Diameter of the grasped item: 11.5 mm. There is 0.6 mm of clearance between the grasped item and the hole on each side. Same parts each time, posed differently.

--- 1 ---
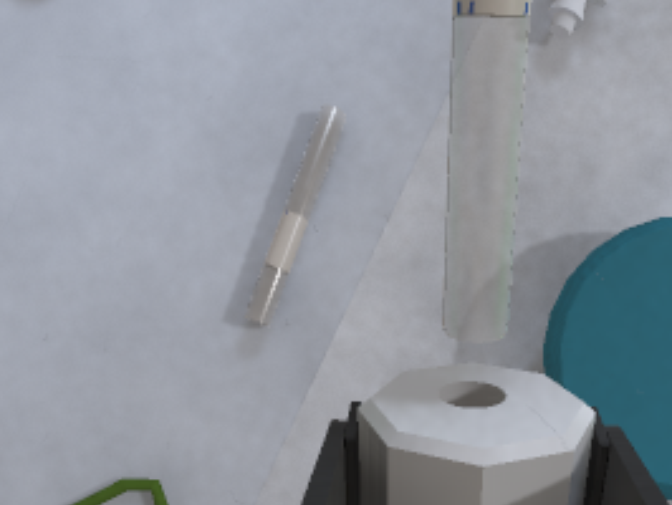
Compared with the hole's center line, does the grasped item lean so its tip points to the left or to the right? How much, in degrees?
0.0°
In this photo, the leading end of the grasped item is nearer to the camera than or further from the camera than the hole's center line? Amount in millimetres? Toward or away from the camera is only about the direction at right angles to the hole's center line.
0.0 mm
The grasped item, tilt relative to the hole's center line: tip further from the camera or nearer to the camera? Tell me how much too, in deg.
0.0°
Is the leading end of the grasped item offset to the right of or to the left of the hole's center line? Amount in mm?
0.0 mm
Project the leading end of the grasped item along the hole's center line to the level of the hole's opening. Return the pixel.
[471, 394]

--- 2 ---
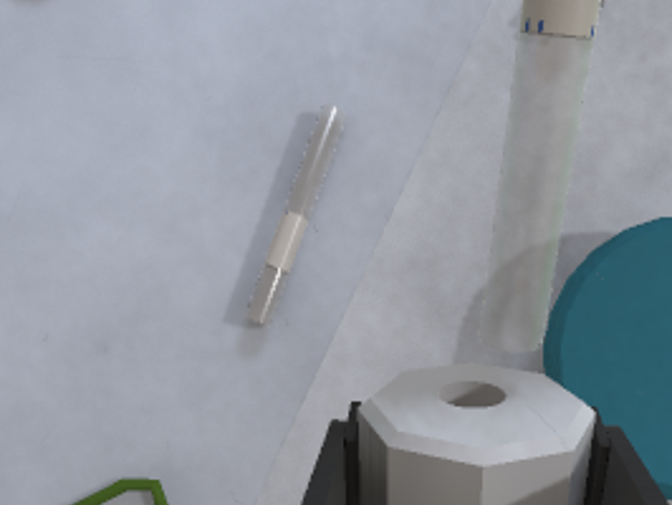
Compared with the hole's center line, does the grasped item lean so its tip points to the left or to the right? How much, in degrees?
4.3° left
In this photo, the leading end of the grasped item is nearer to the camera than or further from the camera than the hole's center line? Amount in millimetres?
2.2 mm further
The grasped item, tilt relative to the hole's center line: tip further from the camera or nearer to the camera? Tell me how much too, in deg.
1.1° nearer
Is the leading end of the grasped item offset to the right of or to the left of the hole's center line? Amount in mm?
6.3 mm right
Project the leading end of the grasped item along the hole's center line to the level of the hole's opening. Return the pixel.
[506, 391]

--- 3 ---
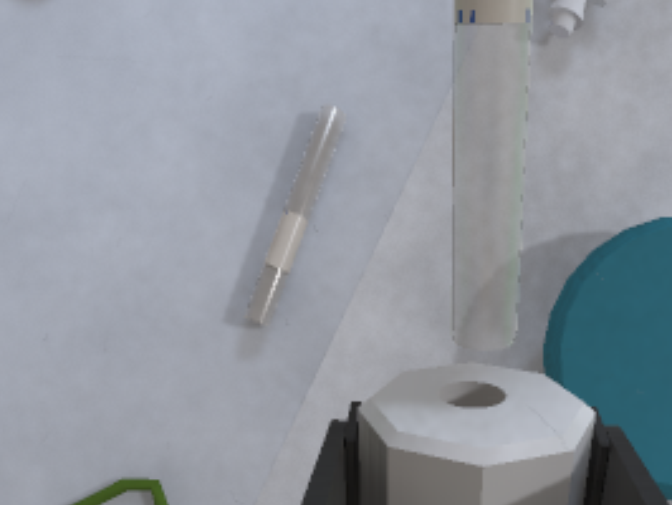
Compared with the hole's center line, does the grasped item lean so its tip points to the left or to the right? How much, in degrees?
1.6° right
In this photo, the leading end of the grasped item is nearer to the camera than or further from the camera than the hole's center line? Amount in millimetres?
1.0 mm nearer
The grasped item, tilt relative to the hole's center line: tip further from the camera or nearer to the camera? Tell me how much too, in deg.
0.6° further
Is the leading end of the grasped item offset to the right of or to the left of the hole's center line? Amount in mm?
1.7 mm right
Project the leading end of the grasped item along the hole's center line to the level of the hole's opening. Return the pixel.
[480, 396]

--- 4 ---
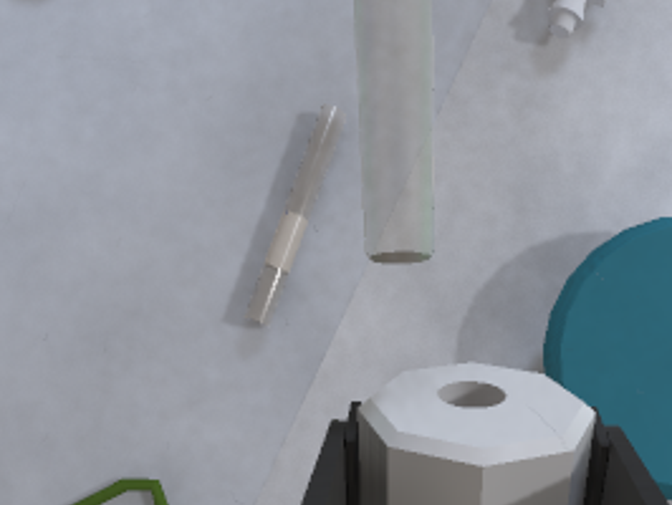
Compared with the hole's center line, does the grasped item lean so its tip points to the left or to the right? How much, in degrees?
2.1° right
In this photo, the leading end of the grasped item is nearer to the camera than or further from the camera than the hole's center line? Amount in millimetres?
3.3 mm nearer
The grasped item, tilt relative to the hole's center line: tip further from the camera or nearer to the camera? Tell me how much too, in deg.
1.9° nearer
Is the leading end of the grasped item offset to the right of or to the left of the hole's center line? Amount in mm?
13.2 mm left
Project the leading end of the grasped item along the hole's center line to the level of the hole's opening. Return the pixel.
[399, 399]

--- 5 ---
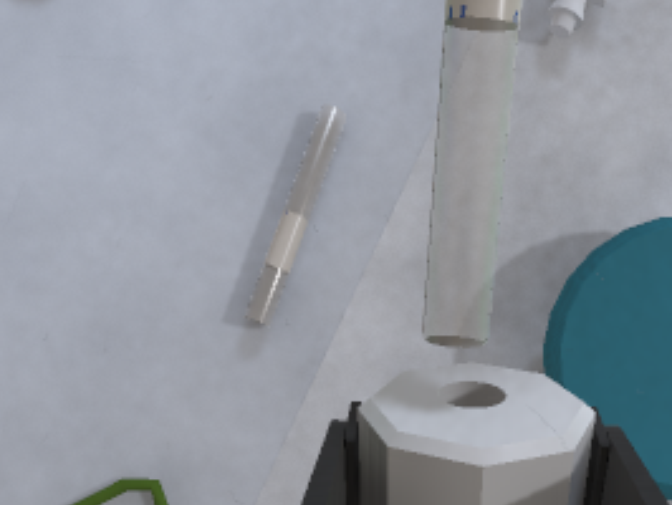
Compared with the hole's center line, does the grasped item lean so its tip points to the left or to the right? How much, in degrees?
2.5° left
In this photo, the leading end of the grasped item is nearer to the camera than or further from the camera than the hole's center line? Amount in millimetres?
3.2 mm nearer
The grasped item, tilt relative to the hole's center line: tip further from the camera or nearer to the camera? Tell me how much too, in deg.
7.9° nearer
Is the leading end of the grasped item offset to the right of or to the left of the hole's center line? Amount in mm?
3.5 mm left
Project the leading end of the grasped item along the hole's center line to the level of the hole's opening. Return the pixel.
[452, 400]
